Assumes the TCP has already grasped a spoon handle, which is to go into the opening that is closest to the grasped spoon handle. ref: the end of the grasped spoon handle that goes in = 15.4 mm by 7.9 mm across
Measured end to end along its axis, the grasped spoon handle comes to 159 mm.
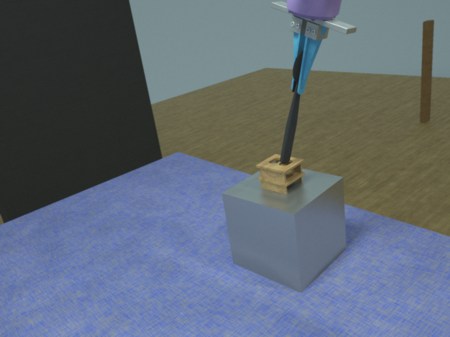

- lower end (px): (284, 163)
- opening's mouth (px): (285, 162)
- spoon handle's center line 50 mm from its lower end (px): (290, 131)
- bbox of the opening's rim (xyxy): [279, 159, 292, 165]
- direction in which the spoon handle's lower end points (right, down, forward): [-0.08, 0.83, 0.55]
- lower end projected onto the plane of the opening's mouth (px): (284, 163)
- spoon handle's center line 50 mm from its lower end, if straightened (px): (281, 128)
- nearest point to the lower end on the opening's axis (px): (285, 162)

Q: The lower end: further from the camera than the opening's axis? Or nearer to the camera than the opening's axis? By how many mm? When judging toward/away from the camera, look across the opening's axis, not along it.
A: Unclear from this view: probably between 7.0 mm nearer and 8.0 mm further. I'd look again from closer, or from another side.

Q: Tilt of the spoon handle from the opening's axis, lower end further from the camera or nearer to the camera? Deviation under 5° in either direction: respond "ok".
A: further

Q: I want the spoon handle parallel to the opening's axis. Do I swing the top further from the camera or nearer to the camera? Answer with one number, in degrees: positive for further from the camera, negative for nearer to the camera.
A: 10

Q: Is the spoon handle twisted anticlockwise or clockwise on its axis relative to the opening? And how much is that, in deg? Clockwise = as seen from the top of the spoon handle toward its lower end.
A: Unclear from this view: somewhere between 36° clockwise and 6° anticlockwise. A closer look or another angle would help.

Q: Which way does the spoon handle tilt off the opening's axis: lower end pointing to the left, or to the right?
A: left

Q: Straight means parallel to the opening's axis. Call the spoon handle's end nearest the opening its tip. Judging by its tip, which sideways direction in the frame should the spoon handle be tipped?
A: Right

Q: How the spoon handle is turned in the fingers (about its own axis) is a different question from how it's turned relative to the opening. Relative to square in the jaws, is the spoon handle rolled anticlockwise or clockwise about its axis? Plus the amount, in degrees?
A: Hard to tell from this view: probably between 29° clockwise and 12° anticlockwise. I'd look again from closer, or from another side.
